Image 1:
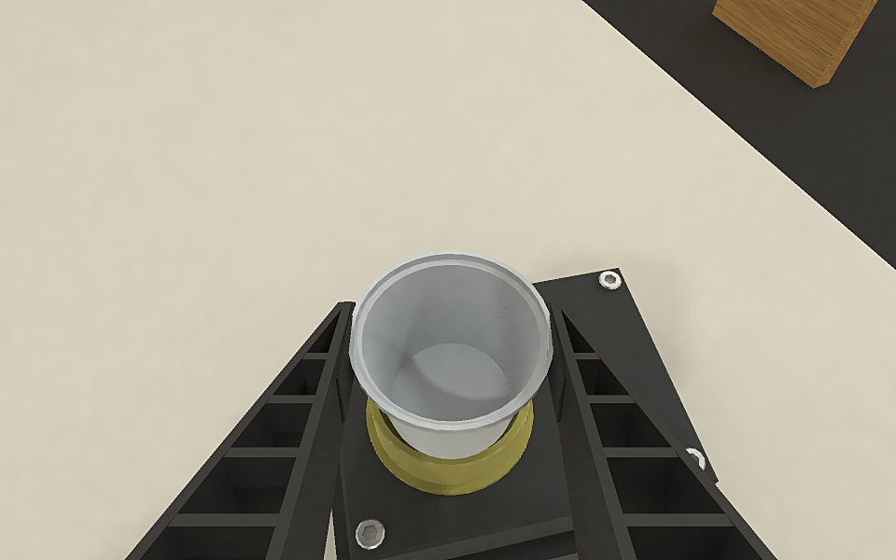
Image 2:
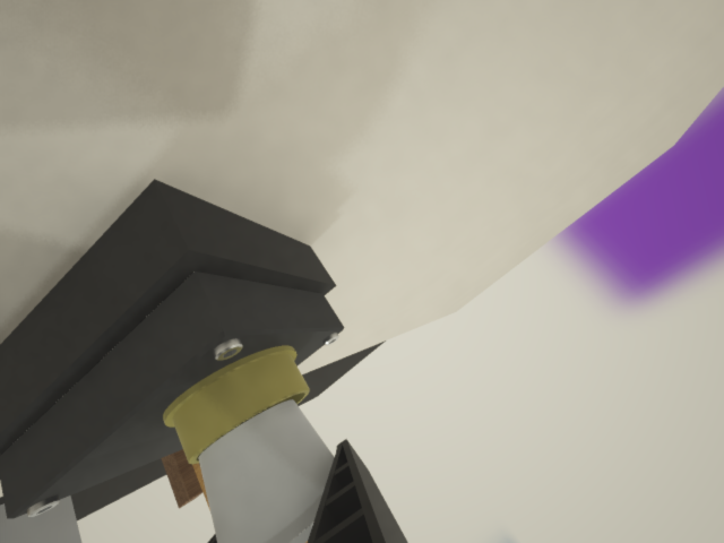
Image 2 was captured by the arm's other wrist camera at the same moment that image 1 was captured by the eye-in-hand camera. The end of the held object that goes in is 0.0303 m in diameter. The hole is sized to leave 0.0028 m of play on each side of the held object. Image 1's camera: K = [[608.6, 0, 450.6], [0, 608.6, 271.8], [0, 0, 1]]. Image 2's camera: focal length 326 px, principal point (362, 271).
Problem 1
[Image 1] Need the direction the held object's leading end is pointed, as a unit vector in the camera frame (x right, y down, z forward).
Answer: [0.00, 0.58, 0.81]
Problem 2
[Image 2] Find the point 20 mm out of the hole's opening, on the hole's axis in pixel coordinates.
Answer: (284, 487)
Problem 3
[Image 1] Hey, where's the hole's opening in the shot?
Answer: (449, 385)
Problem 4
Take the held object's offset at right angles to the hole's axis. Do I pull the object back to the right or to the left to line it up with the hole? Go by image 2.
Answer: right
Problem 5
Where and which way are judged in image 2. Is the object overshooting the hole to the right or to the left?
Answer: left
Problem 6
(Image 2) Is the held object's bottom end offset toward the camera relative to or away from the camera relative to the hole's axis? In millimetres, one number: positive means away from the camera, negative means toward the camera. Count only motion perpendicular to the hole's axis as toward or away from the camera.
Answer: -2.5
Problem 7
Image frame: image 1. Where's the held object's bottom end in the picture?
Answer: (450, 396)
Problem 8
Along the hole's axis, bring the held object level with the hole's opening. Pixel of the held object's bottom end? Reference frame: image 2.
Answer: (249, 427)
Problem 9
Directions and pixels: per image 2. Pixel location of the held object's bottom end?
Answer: (249, 428)
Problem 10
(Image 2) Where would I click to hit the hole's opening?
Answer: (255, 425)
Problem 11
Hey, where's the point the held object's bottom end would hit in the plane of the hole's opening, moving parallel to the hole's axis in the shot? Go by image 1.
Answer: (450, 397)
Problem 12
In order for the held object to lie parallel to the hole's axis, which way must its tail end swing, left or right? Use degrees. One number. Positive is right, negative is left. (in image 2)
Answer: 0
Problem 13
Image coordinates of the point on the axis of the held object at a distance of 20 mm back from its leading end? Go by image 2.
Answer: (279, 492)
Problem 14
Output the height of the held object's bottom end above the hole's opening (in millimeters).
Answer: 0.2
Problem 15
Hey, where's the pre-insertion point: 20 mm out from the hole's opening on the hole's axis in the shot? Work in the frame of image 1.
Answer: (449, 345)
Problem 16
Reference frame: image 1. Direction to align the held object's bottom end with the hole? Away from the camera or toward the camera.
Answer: Away
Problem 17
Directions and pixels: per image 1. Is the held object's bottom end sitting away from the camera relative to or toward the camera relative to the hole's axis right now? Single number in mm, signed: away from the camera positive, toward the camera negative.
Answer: -3.1
